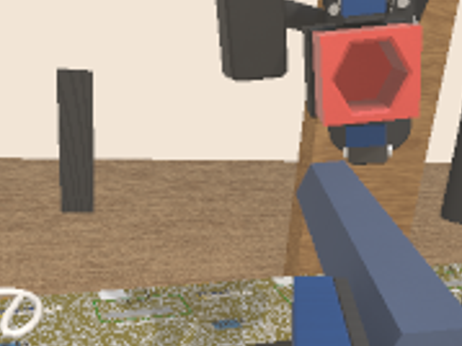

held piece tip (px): [328, 190]
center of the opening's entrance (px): [371, 77]
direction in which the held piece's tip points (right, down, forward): [-0.01, -0.39, 0.92]
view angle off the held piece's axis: 17°
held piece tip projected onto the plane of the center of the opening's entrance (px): [328, 189]
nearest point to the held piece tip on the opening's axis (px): [371, 77]
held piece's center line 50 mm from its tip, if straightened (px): [355, 253]
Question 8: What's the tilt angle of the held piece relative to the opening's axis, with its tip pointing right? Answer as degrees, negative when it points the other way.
-1
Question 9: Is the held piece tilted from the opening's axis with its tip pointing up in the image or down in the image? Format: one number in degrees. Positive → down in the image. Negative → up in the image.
2
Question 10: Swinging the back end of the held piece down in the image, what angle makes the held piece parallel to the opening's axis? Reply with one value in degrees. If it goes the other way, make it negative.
2
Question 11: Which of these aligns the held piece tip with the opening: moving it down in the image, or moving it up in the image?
up
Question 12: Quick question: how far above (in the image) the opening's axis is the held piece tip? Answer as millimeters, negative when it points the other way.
-32.5
